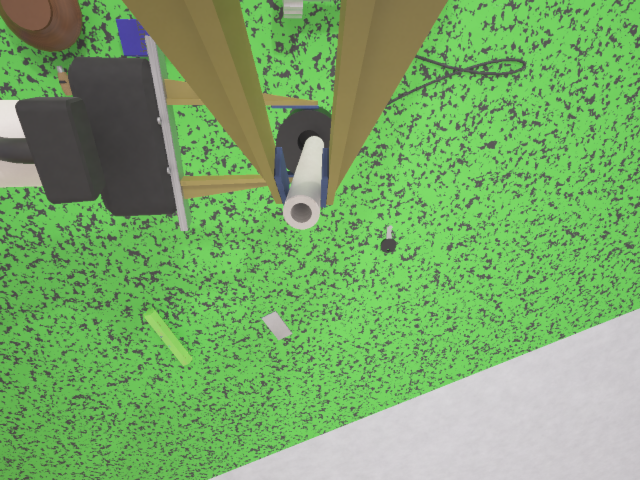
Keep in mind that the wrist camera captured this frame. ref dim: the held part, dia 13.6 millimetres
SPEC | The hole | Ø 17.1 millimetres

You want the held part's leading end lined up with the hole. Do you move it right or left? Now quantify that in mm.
left, 4 mm

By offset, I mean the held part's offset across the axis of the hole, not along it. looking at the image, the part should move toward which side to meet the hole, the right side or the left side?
the left side
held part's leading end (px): [314, 146]
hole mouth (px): [309, 142]
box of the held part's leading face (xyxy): [304, 136, 324, 155]
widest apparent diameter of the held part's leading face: 20 px
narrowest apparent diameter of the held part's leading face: 19 px
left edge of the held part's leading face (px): [304, 146]
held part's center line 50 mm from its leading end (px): [310, 163]
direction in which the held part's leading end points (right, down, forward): [0.02, -0.45, 0.89]
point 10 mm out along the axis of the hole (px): [308, 144]
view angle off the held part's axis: 11 degrees

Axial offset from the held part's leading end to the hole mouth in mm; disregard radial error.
Unclear when looking along the axis: about 0 to 17 mm. A look from the side would settle it.
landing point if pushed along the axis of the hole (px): [314, 142]
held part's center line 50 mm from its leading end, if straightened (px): [312, 163]
